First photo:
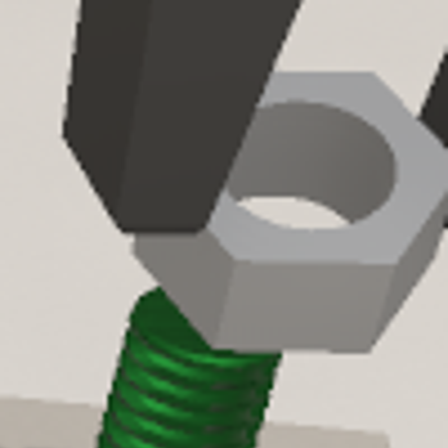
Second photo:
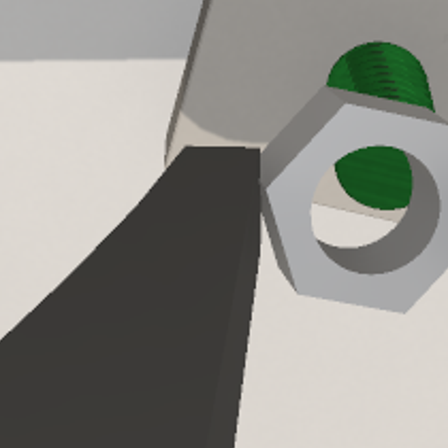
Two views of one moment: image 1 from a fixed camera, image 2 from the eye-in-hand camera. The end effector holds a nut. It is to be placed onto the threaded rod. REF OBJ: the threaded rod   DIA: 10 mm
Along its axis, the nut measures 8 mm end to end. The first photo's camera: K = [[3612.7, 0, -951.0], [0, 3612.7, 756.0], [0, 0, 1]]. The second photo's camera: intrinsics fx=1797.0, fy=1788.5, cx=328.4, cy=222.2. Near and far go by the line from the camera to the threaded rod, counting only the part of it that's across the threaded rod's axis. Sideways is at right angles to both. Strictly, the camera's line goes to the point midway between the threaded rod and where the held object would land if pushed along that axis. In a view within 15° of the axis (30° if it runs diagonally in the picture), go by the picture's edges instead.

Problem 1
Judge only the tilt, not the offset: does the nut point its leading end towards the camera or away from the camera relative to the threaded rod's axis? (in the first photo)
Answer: Away

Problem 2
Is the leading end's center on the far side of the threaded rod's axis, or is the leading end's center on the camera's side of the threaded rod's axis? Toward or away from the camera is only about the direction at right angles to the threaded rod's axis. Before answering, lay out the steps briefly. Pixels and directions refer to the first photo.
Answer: The first photo: leading end at (281, 258), threaded rod at (209, 319)
The second photo: leading end at (351, 186), threaded rod at (389, 163)
Let g be the gap along the axis, d the offset away from the first photo's camera, and s the offset to the right in the first photo
s ≈ 3.2 mm
In the first photo it looks 4.7 mm out along the axis: 0.86 g + 0.5 d = 4.7
In the second photo it looks -3.5 mm across the axis (right is positive): -0.65 d - 0.76 s = -3.5
Solving: g = 4.5 mm, d = 1.6 mm
=> Far side

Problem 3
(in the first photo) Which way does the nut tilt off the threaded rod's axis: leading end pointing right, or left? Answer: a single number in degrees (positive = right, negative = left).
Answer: 1

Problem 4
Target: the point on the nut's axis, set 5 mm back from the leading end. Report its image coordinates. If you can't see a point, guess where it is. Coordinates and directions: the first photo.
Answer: (295, 204)

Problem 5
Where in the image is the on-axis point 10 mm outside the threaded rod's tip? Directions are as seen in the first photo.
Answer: (247, 183)

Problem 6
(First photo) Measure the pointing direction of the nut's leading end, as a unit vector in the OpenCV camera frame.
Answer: [0.10, 0.57, 0.82]

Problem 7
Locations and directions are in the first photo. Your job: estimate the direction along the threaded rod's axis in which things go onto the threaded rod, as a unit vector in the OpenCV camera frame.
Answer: [-0.03, 0.77, 0.63]

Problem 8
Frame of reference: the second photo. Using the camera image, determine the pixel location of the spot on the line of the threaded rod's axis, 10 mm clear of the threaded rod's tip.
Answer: (399, 219)

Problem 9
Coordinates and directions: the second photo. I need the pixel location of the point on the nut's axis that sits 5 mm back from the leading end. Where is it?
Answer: (365, 200)

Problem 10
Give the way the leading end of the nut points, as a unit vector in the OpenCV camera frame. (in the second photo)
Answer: [-0.22, -0.24, 0.94]

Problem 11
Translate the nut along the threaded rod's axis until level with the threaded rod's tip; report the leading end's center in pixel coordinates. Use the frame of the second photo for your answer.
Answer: (348, 162)

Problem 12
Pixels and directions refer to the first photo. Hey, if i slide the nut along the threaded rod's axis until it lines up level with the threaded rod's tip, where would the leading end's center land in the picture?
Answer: (264, 318)

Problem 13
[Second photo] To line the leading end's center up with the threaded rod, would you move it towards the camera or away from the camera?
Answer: Away

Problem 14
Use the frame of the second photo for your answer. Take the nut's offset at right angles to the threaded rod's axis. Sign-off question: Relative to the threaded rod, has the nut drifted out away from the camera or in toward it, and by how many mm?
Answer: In toward the camera, 0.7 mm
